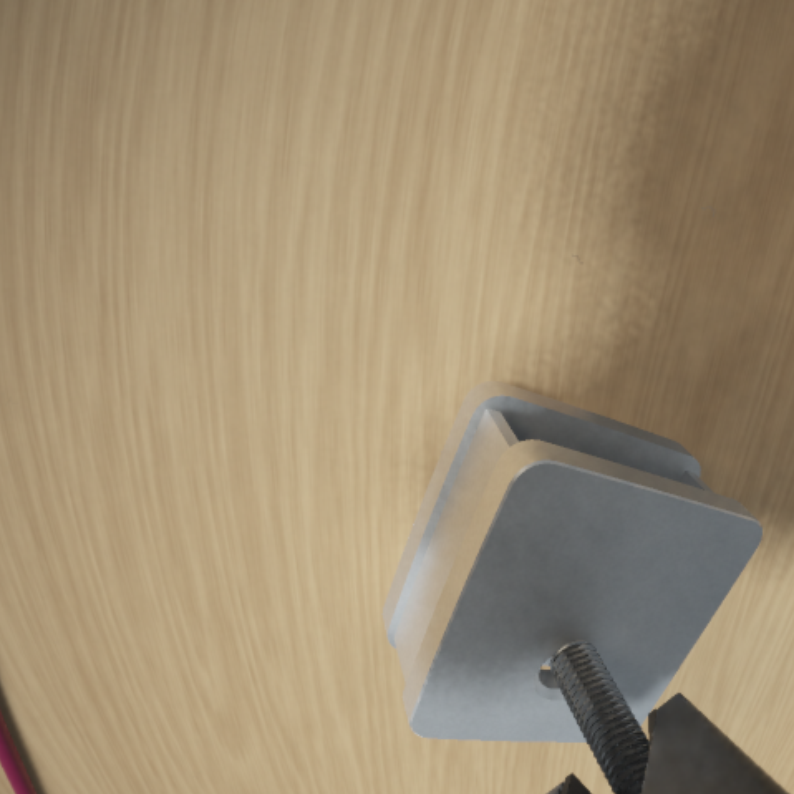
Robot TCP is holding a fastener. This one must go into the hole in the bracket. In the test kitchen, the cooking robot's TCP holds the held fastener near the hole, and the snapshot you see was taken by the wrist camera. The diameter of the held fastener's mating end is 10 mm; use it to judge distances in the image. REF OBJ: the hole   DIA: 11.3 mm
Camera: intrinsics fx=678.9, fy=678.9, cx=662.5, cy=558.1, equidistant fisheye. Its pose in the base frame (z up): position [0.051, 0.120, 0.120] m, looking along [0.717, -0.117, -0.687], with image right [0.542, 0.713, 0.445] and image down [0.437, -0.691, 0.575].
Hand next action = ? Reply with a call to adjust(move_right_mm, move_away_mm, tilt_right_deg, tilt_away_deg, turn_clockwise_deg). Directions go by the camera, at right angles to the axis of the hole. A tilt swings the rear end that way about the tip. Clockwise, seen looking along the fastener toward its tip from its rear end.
adjust(-2.3, 4.1, 0, 0, 0)
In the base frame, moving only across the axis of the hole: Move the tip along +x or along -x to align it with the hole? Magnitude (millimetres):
+x, 2.8 mm
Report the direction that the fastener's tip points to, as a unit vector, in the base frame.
[0.00, 0.00, -1.00]
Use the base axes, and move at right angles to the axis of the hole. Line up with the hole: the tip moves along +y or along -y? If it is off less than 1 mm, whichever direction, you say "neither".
-y
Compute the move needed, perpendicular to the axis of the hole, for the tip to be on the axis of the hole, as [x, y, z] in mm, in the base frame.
[2.8, -3.8, 0.0]
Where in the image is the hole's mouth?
(568, 674)
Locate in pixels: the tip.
(572, 658)
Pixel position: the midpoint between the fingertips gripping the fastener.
(642, 780)
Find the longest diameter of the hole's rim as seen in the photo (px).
56 px
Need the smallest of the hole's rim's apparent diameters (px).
35 px
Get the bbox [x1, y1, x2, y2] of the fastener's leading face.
[549, 639, 594, 675]
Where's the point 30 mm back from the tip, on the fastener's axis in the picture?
(637, 776)
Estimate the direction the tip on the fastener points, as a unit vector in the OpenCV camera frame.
[-0.44, -0.58, 0.69]
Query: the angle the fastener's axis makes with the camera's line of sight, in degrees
50°
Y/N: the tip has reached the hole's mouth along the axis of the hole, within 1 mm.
Yes
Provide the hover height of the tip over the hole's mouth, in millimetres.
0.1 mm
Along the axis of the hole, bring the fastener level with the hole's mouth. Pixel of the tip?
(572, 657)
